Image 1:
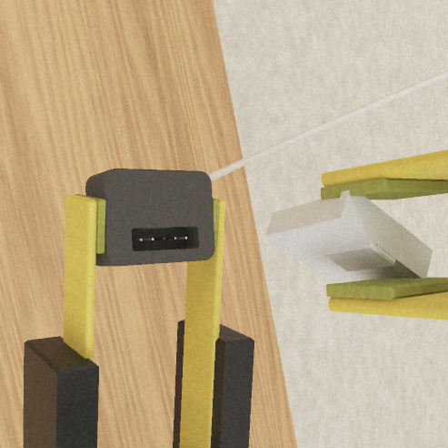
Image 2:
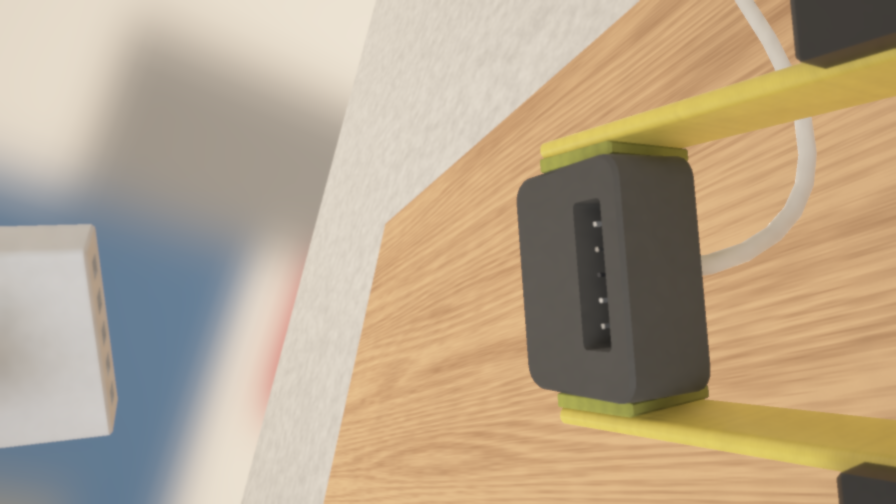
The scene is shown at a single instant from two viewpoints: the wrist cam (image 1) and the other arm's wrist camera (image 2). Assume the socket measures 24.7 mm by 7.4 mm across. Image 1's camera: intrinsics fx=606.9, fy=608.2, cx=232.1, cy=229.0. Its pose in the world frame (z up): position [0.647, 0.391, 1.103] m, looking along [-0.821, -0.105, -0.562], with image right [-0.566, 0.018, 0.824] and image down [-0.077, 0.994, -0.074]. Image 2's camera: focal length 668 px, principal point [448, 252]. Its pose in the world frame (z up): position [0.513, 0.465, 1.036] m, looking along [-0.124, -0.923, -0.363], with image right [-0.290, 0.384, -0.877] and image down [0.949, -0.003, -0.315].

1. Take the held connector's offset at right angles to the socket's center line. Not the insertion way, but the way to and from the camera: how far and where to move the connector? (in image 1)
3.1 mm farther from the camera
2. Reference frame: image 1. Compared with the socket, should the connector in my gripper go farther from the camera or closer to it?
It should go farther from the camera.
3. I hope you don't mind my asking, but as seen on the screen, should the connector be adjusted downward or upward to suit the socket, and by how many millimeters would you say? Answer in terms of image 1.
Upward, 5.6 mm
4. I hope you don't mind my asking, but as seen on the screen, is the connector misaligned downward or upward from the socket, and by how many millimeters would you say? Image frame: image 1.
Downward, 5.6 mm
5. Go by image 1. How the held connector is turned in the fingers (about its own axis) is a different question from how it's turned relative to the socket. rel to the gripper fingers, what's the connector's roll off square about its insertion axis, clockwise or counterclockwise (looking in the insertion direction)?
clockwise
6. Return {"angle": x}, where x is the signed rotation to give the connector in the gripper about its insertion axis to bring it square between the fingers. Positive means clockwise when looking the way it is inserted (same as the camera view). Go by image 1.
{"angle": -32}
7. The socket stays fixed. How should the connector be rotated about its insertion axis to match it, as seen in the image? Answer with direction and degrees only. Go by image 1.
counterclockwise 32 degrees
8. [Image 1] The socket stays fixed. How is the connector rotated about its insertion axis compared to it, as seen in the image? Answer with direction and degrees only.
clockwise 32 degrees
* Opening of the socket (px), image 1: [166, 238]
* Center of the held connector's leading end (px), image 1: [306, 250]
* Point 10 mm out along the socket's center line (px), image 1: [181, 237]
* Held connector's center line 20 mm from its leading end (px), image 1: [373, 237]
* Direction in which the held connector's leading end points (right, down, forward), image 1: [-0.57, 0.15, 0.81]
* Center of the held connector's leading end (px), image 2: [103, 333]
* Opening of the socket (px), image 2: [591, 275]
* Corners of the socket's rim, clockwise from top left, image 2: [572, 203], [599, 196], [612, 352], [583, 350]
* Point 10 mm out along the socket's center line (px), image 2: [539, 278]
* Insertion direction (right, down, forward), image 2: [0.91, -0.04, 0.42]
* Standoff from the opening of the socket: 70.7 mm
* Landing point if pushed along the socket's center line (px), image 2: [615, 292]
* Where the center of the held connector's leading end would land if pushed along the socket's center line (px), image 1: [159, 256]
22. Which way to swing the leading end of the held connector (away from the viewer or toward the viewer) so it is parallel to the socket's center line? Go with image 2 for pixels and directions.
Away
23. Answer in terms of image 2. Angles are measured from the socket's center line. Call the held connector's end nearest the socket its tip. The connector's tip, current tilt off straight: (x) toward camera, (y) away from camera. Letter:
x
